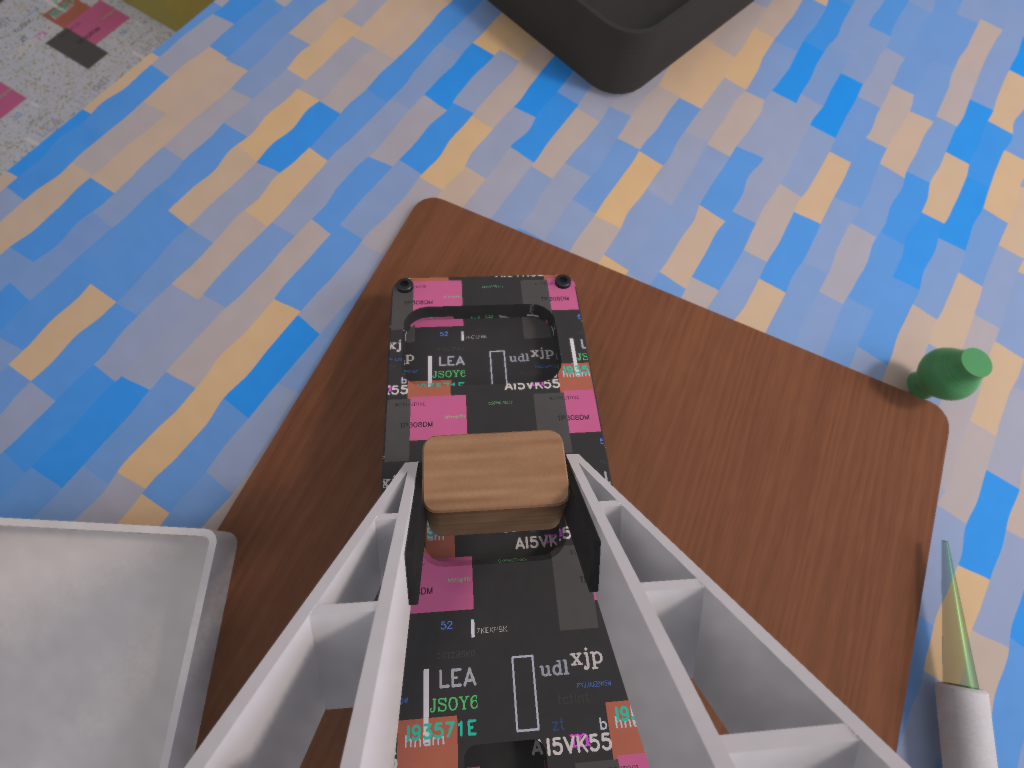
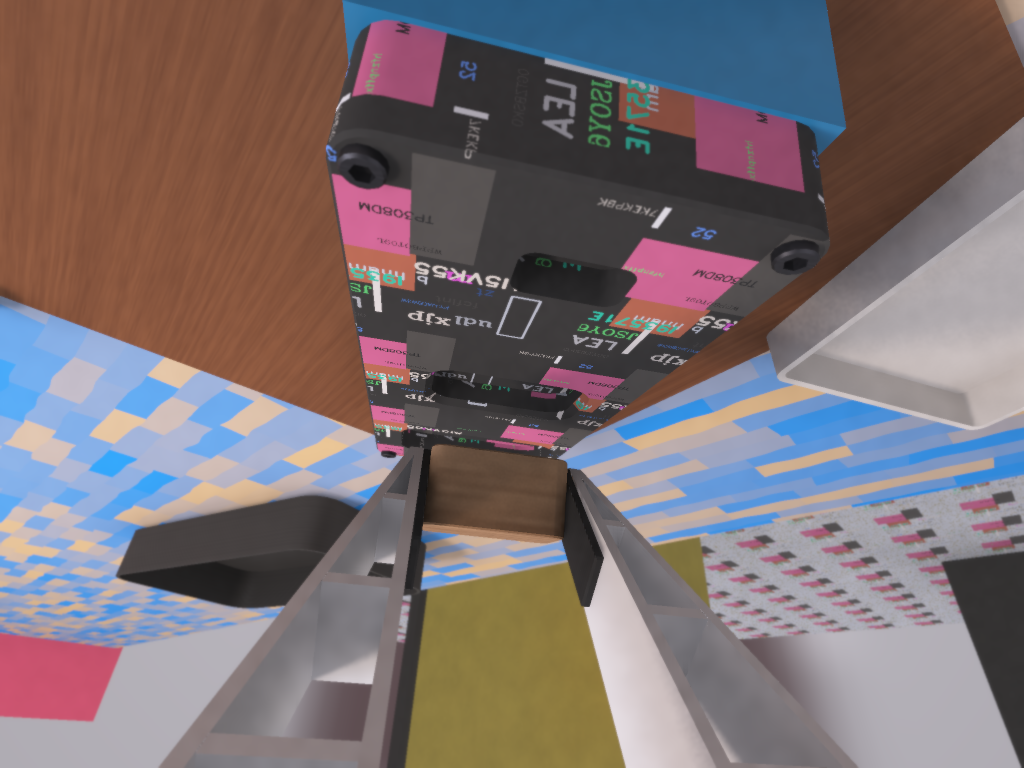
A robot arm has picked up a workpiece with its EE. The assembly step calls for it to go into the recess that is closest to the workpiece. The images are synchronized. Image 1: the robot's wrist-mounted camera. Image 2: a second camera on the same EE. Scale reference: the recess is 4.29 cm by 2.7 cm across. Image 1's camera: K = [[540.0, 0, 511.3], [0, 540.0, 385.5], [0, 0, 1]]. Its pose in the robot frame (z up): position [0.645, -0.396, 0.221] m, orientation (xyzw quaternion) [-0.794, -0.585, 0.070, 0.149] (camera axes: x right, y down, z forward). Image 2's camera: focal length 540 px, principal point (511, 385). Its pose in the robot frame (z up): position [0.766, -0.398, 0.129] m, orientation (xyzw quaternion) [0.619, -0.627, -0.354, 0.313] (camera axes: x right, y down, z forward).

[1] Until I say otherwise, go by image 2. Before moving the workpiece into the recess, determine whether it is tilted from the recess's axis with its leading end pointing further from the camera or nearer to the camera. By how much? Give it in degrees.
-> 0 degrees
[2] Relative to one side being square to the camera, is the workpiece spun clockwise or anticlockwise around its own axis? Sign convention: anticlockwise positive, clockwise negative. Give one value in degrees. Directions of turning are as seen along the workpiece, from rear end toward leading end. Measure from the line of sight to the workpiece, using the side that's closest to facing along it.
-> -8
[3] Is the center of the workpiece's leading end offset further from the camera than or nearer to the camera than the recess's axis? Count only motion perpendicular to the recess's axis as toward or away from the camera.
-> Nearer
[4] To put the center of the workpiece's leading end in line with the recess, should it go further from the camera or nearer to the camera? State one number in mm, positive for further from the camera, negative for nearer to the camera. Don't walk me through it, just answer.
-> 1.3
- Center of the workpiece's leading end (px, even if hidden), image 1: (493, 496)
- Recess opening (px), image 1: (491, 514)
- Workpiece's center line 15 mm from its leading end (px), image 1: (494, 477)
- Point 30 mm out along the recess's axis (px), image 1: (492, 478)
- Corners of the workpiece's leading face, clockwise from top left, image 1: (430, 467), (552, 461), (560, 527), (430, 535)
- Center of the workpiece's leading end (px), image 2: (496, 459)
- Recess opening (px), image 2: (504, 397)
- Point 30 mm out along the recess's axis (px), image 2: (493, 499)
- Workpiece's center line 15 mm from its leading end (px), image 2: (491, 513)
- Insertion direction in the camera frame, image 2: [0.09, -0.93, 0.35]
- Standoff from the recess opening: 19.0 mm
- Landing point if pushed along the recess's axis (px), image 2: (503, 396)
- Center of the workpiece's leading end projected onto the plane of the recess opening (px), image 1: (492, 517)
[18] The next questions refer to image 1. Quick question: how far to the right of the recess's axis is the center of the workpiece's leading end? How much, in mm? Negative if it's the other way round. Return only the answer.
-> 0.6
